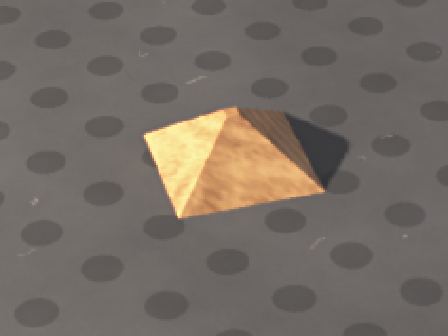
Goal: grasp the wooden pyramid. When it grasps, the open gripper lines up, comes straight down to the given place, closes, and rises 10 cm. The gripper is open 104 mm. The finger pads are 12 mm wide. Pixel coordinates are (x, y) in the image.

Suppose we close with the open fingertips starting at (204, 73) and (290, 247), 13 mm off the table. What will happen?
It slips out of the fingers as they lift.
